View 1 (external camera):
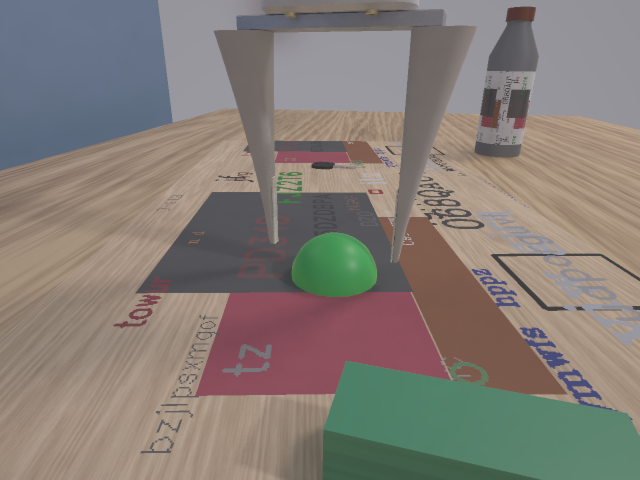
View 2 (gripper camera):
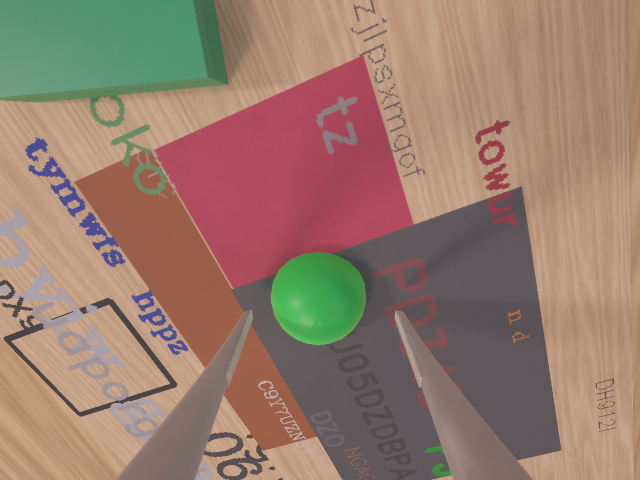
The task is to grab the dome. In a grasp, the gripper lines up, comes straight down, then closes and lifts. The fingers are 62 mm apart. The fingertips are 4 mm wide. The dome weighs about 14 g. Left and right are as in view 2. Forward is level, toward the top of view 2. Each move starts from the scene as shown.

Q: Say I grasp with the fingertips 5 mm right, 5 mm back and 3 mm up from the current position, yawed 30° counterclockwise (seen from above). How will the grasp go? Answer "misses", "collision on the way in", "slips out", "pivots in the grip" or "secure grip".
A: slips out

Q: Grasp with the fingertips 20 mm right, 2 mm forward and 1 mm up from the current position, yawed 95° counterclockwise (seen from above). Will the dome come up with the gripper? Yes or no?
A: No
